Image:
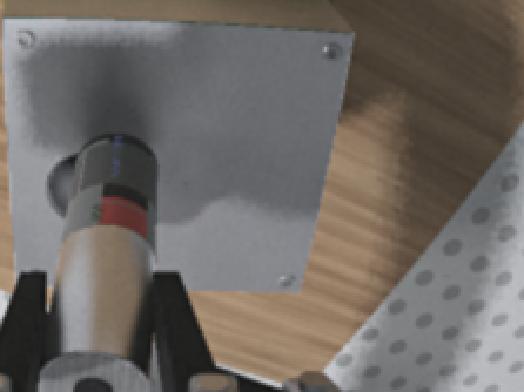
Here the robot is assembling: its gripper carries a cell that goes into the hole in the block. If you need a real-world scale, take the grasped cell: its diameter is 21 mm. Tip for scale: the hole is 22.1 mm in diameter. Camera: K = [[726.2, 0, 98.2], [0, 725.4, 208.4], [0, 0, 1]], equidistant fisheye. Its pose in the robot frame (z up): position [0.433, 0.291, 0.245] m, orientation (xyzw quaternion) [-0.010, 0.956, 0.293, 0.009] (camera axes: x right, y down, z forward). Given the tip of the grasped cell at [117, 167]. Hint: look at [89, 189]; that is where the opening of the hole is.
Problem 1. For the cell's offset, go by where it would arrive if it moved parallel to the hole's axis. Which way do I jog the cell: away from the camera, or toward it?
away
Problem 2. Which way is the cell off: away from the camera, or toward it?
toward
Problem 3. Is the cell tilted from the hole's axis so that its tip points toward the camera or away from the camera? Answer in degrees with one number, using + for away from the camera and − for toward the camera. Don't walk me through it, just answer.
-5
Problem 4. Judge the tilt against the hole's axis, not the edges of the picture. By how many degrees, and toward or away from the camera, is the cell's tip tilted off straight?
5 degrees, toward the camera.
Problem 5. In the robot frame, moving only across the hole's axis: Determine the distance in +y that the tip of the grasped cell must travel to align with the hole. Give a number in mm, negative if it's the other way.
13.4
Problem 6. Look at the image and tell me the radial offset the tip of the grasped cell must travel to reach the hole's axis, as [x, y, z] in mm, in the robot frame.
[7.3, 13.4, 0.0]
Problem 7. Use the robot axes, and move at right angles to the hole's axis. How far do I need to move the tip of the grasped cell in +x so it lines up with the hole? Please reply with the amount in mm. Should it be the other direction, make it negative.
7.3
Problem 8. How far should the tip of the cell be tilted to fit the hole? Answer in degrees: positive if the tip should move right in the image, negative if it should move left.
-3°
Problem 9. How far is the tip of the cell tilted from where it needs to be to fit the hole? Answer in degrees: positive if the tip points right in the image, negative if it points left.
+3°
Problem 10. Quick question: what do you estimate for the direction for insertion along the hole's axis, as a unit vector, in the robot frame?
[0.00, 0.00, -1.00]
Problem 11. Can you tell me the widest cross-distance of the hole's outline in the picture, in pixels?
80 px
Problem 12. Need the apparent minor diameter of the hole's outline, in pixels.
67 px
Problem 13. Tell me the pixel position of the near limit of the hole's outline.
[90, 155]
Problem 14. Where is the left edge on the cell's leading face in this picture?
[76, 164]
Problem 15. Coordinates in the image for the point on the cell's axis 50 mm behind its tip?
[101, 310]
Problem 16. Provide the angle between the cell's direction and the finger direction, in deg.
21°
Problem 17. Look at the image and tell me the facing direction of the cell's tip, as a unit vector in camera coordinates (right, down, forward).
[0.08, -0.62, 0.78]
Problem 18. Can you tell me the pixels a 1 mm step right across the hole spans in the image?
3.6
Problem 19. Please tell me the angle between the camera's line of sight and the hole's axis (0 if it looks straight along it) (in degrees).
33°
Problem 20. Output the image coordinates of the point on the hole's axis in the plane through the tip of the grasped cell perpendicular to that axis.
[88, 210]
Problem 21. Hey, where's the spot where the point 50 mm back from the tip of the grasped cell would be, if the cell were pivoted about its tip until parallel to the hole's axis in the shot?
[116, 296]
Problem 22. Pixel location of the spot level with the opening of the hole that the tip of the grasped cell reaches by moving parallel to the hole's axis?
[117, 148]
